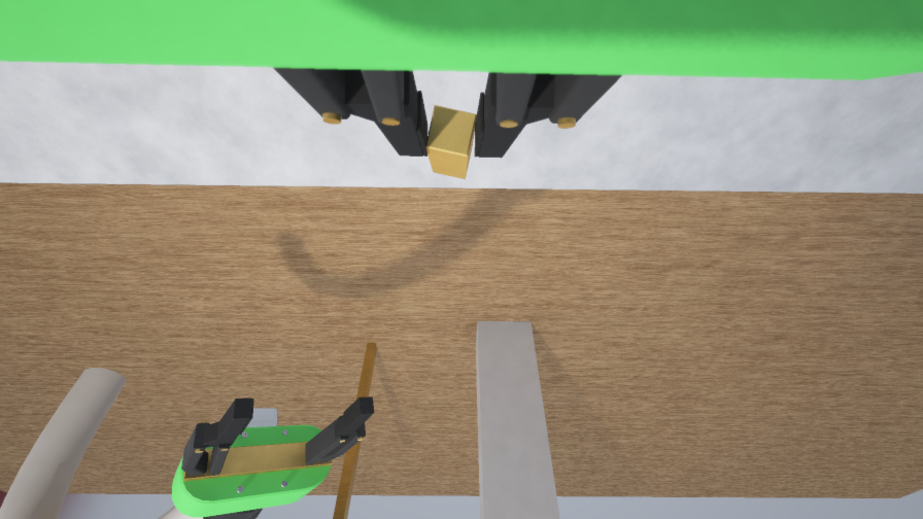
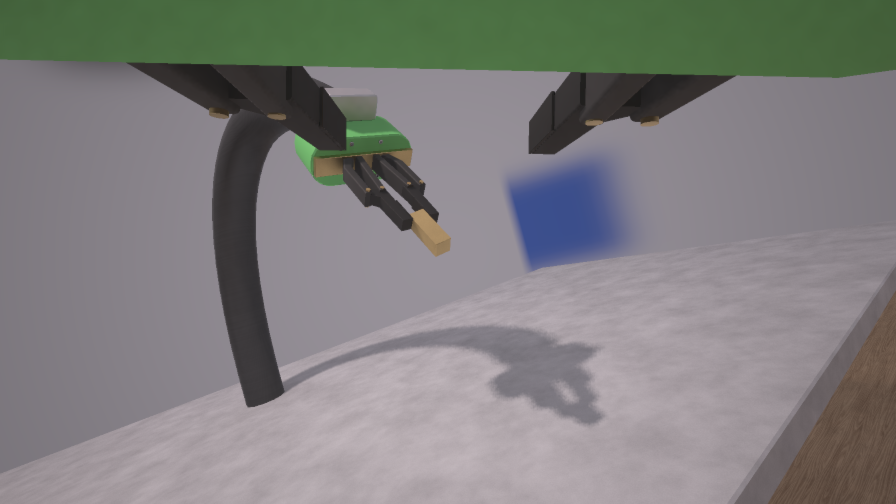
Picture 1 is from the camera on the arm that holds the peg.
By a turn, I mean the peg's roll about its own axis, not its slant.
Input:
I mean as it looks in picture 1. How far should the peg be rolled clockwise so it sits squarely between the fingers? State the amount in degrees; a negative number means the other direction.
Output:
-11.6

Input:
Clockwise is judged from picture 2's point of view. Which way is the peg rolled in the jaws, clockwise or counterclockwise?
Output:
counterclockwise

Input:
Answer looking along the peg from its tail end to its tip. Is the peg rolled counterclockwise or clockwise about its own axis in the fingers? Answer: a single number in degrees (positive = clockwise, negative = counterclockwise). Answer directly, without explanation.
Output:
11.6

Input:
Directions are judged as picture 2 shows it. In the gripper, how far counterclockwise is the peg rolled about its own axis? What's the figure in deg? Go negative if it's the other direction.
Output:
11.6
